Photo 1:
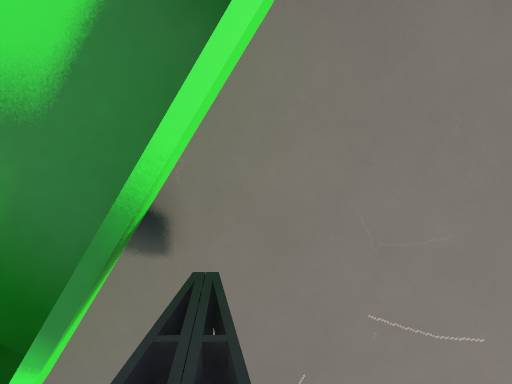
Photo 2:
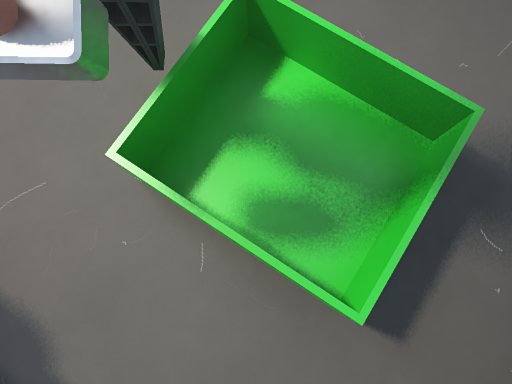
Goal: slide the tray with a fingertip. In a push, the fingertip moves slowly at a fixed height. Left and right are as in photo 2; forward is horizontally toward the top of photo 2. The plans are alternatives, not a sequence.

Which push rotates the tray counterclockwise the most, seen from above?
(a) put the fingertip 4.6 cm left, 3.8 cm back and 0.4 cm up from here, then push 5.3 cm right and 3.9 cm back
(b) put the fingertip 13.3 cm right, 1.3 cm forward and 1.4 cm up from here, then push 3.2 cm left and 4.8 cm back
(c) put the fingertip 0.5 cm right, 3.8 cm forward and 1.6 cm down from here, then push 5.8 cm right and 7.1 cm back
(a)
